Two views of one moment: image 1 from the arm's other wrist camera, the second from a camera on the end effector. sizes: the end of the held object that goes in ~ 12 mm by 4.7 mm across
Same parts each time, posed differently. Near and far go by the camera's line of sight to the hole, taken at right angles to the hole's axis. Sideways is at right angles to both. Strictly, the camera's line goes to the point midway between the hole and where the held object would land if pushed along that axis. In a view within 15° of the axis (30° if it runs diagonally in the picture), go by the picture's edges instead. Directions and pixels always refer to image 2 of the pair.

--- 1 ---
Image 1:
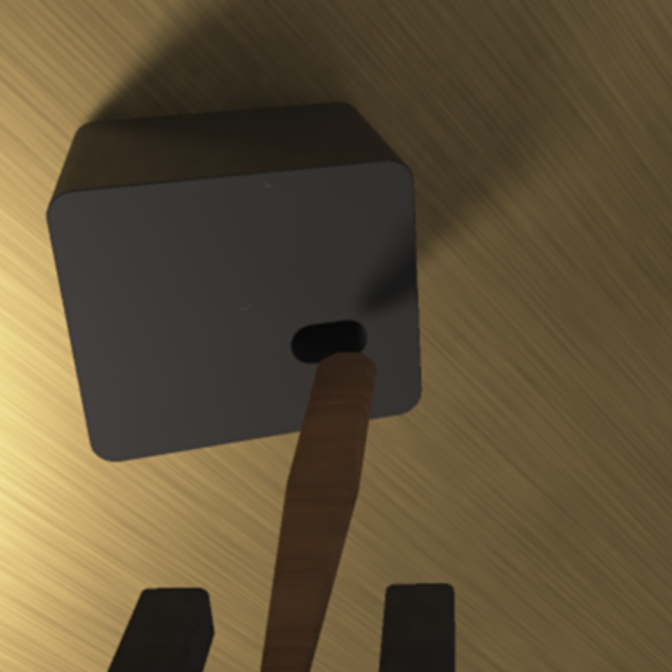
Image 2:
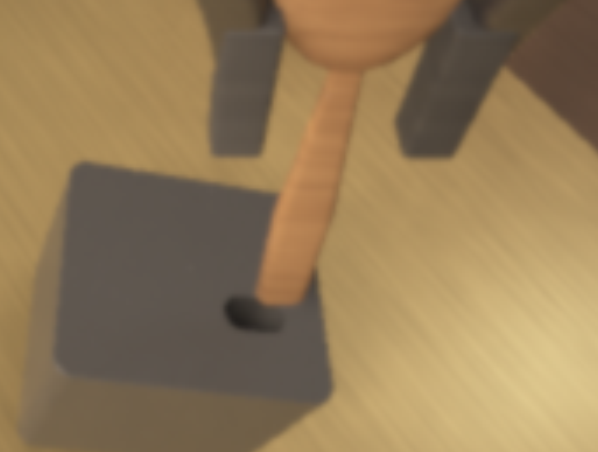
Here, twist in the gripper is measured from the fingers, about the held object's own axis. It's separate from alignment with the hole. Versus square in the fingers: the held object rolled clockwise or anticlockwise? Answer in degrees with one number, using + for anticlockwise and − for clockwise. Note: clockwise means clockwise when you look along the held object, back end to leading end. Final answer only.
0
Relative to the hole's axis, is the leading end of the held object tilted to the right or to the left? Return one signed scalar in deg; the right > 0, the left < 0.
11
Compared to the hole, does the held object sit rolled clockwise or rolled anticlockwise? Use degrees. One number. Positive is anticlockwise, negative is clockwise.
0
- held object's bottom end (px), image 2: (278, 300)
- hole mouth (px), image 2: (254, 314)
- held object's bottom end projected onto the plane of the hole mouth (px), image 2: (263, 315)
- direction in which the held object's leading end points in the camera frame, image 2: [0.01, 0.62, 0.78]
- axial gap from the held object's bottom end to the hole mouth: 9 mm

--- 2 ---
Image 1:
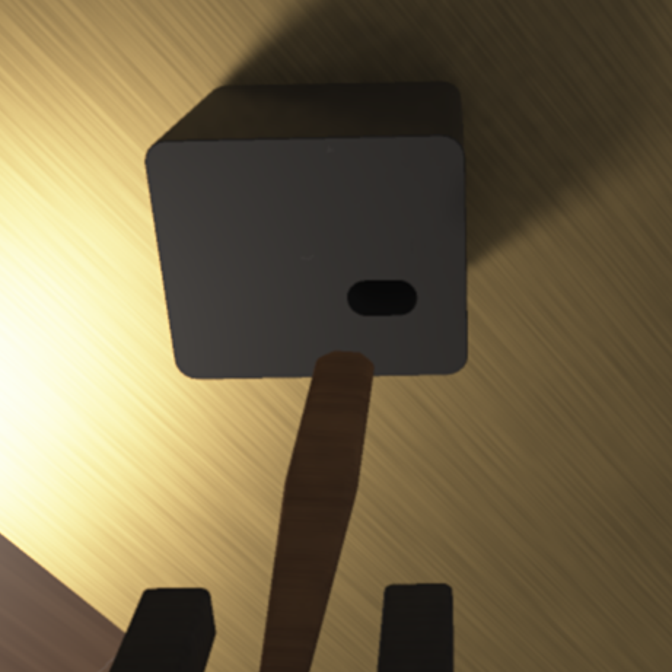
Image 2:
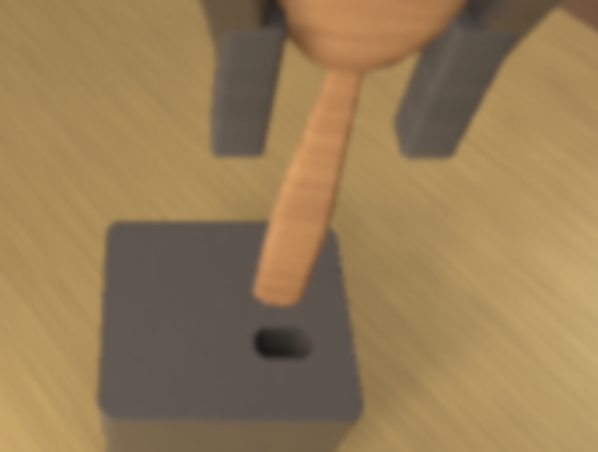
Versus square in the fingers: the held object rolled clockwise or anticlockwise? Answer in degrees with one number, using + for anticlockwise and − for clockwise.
-5
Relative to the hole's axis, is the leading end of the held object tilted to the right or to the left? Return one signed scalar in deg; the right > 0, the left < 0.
0
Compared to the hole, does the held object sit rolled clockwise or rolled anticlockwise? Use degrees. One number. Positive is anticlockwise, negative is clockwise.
-5
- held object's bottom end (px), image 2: (276, 298)
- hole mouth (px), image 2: (282, 343)
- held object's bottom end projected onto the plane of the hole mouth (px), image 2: (263, 343)
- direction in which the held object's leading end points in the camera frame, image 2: [0.00, 0.62, 0.79]
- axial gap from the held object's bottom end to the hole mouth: 29 mm

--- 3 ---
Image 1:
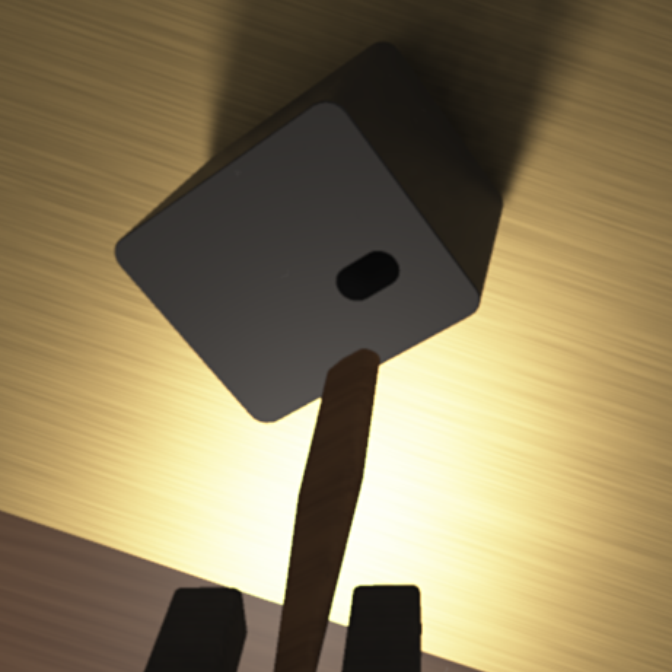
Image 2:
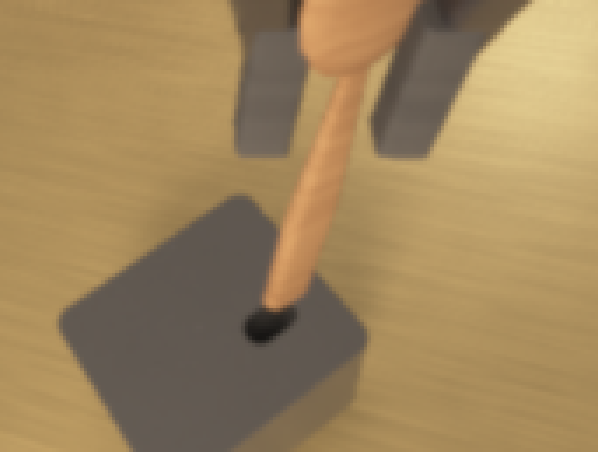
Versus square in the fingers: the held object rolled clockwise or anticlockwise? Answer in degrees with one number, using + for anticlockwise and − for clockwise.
29
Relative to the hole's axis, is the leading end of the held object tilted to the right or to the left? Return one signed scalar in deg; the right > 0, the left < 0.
-8
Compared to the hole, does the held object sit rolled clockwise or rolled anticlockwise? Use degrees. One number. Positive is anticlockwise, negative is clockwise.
-5
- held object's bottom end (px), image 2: (283, 300)
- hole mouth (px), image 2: (270, 321)
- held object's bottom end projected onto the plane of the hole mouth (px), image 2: (284, 337)
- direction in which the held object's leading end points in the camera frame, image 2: [0.01, 0.62, 0.78]
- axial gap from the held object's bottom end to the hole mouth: 28 mm
